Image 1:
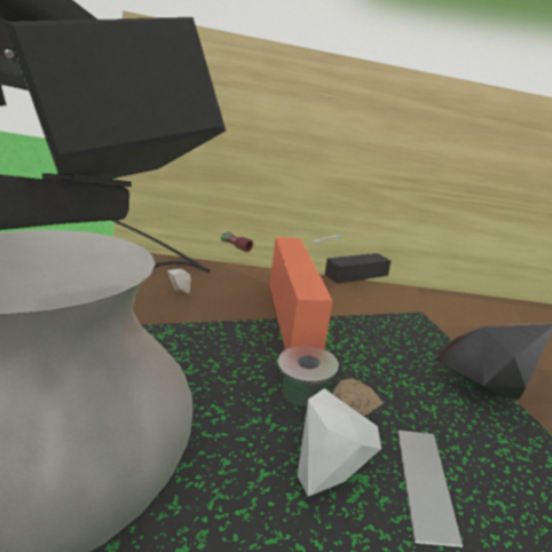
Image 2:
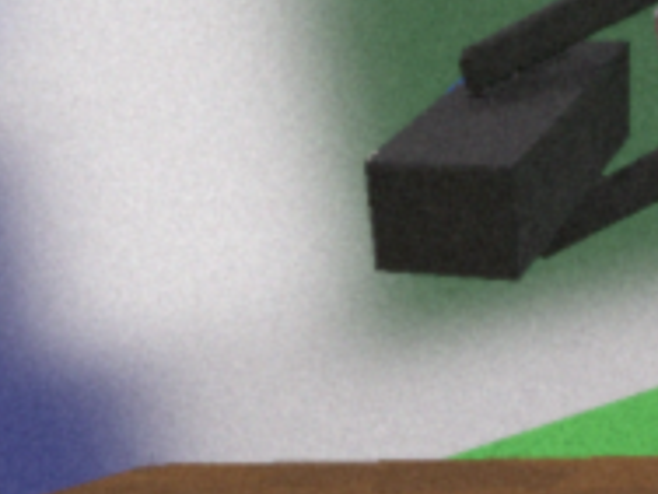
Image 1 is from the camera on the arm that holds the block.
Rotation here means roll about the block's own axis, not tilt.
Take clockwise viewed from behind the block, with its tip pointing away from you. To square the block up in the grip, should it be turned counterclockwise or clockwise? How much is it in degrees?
Clockwise, 17°
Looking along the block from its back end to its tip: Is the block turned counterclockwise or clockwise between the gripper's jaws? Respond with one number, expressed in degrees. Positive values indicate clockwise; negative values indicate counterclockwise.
-17
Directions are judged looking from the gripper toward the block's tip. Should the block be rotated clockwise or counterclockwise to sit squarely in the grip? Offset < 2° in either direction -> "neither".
Clockwise
